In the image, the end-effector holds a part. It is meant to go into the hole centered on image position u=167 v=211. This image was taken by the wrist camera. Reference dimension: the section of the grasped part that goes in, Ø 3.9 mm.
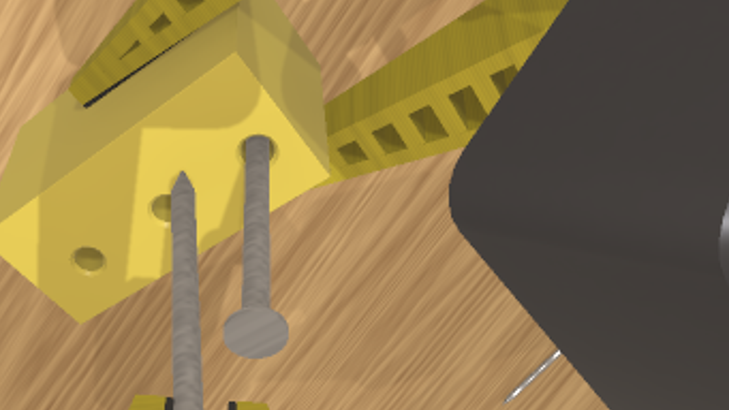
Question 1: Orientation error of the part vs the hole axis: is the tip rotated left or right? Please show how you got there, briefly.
Tip at [182, 172]
50 mm back along its center line: [187, 394]
If it were straight, that would be at [157, 390]
The difference has a component of 30.5 px right
At about 7.73 px/mm, that's 30.5 / 7.73 = 3.9 mm
Its rear end leans asin(3.9 / 50) = 4° that way, so its tip points left
So: left
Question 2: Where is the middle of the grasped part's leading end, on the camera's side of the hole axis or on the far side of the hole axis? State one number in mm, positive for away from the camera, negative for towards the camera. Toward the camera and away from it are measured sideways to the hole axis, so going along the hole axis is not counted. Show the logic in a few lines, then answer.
Tip at [182, 172], hole at [167, 211]
Gap along the axis ≈ 1.1 mm
Pushed straight in, it lands at [183, 168]
Its miss has a component of 44.2 px towards the camera
Scale that way ≈ 4.88 px/mm
Offset = 44.2 / 4.88 = 9.1 mm
So: -9.1
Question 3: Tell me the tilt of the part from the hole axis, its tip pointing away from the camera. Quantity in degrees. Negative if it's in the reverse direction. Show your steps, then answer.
If it were straight, the part would be seen about 33° from end-on
It's seen about 34° from end-on
Its rear end leans 34 - 33 = 1° away from the camera, so its tip points towards the camera
So: -1
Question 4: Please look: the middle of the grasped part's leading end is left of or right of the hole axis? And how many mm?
right, 1.8 mm
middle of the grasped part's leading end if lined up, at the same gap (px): [166, 214]
